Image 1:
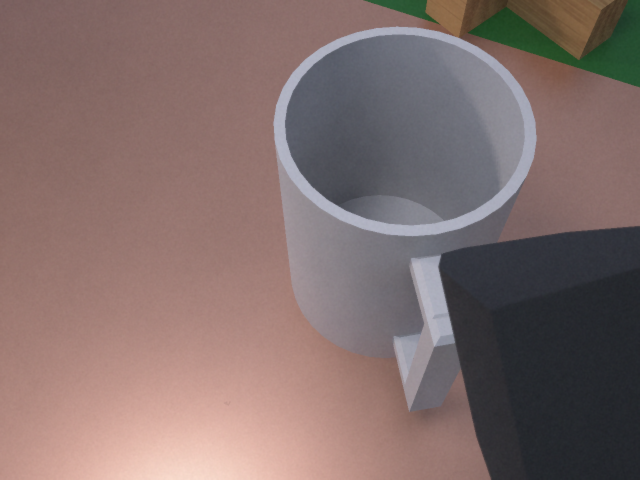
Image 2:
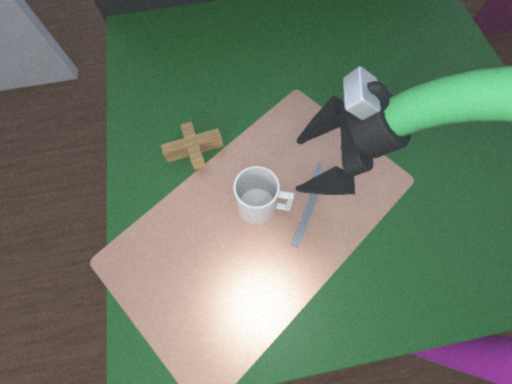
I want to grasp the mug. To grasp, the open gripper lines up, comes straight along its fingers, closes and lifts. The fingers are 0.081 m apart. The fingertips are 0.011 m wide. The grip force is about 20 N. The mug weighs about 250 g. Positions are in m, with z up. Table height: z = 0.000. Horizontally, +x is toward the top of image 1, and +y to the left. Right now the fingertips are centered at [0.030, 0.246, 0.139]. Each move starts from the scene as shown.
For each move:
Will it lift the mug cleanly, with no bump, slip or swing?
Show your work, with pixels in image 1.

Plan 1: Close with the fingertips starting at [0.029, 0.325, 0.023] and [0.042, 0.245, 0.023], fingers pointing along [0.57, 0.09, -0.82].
Open fingertips: [308, 383] and [519, 350]
Their height above the table: 0.023 m
Way in: clear.
The fingers overlap it by 0.034 m from their tips.
Width at the pads: 0.011 m
Once gripped, the pads press on it head-on.
Weight: about 250 g
Center of mass: [393, 232]
The pads can hold that.
Answer: Yes.

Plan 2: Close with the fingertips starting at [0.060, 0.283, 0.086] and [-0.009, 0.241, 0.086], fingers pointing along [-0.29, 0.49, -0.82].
Open fingertips: [437, 225] and [617, 452]
Their height above the table: 0.086 m
Way in: clear.
The fingers overlap it by 0.025 m from their tips.
Width at the pads: 0.010 m
Once gripped, the pads press on it about 15° from head-on.
Weight: about 250 g
Center of mass: [393, 232]
That's more twist than the pads can resist.
Answer: No.
